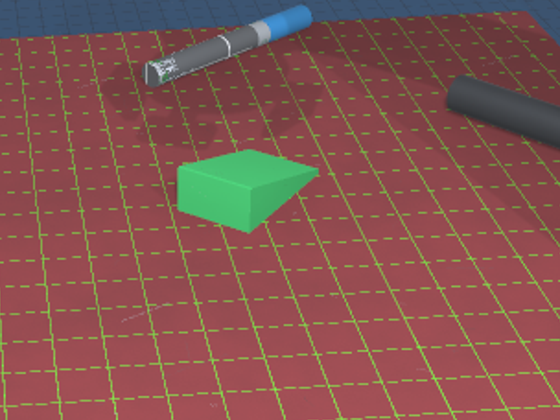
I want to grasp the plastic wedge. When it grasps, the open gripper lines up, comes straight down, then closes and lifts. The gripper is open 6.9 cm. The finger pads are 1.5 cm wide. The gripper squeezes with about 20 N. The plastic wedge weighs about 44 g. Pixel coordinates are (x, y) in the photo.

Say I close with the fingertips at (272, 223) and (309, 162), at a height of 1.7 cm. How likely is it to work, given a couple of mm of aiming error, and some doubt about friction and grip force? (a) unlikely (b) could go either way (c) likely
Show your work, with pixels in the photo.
Way in: clear.
Between the pads: nothing. They close 0.3 cm to the side of it.
Answer: a
